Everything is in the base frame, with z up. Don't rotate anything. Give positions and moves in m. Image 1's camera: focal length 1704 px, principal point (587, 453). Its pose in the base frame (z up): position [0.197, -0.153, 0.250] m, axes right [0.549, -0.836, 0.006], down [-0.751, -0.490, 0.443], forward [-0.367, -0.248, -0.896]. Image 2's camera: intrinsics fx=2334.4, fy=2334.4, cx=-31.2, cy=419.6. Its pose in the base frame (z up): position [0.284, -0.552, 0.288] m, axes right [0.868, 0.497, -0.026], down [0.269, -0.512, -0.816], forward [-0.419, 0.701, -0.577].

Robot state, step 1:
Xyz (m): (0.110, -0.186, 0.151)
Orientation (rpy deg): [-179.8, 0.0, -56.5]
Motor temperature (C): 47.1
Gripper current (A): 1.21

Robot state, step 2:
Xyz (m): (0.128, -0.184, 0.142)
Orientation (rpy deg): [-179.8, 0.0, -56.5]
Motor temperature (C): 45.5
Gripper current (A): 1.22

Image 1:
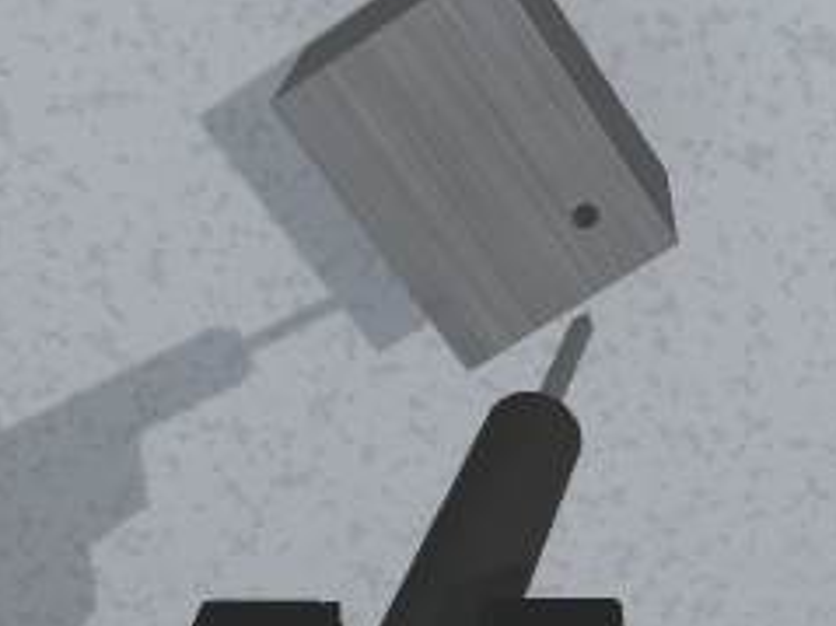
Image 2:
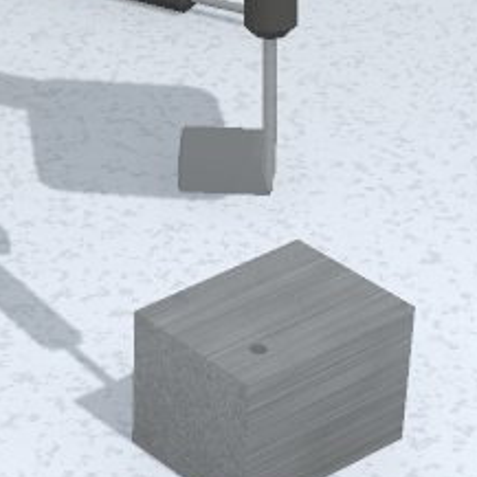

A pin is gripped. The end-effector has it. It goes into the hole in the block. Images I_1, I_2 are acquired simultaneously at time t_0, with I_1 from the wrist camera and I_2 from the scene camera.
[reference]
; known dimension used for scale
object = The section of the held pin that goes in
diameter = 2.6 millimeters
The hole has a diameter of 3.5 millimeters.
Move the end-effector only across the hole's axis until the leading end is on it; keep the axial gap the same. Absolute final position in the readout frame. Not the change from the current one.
(0.128, -0.184, 0.142)
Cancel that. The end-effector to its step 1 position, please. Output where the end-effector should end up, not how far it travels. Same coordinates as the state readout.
(0.110, -0.186, 0.151)
